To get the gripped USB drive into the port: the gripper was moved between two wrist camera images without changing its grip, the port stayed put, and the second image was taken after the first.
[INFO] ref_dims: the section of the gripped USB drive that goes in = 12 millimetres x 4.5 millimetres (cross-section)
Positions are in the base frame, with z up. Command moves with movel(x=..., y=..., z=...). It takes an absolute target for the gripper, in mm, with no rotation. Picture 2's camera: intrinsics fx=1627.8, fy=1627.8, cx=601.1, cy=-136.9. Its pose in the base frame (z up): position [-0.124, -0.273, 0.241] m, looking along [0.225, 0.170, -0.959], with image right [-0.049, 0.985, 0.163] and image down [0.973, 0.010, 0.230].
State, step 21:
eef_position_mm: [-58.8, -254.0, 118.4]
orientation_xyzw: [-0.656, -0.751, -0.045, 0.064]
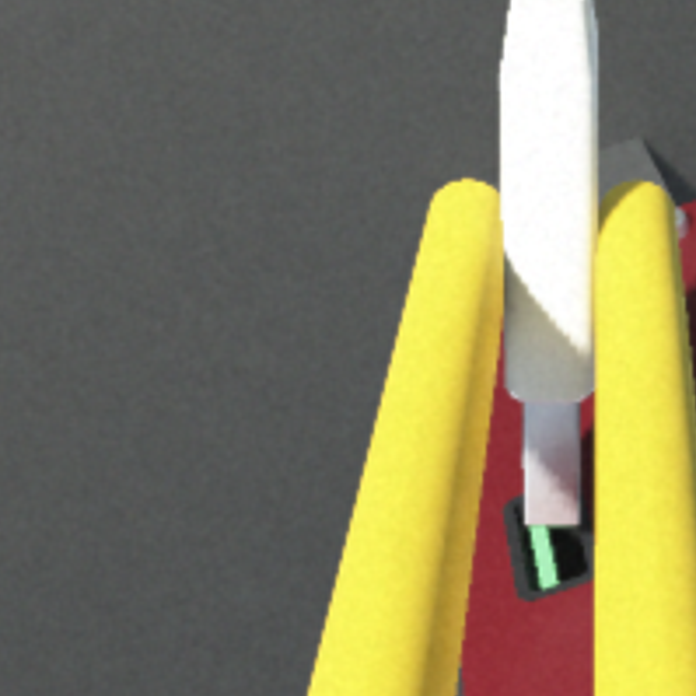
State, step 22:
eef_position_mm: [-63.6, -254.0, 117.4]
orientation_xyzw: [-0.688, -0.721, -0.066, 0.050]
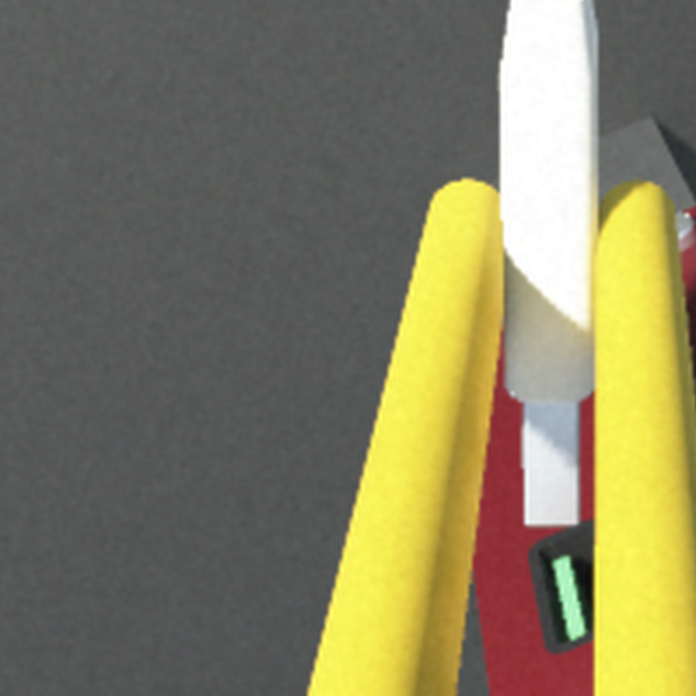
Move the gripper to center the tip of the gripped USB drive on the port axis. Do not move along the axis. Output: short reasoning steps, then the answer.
Now at [-63.6, -254.0, 117.4]
Move by [0.6, -1.5, 0.5]
x: -63.6 + 0.6 = -63.0
y: -254.0 - 1.5 = -255.5
z: 117.4 + 0.5 = 117.9
Answer: movel(x=-63.0, y=-255.5, z=117.9)

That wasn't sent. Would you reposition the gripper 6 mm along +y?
movel(x=-63.6, y=-248.0, z=117.4)

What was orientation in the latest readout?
[-0.688, -0.721, -0.066, 0.050]

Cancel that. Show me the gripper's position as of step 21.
[-58.8, -254.0, 118.4]
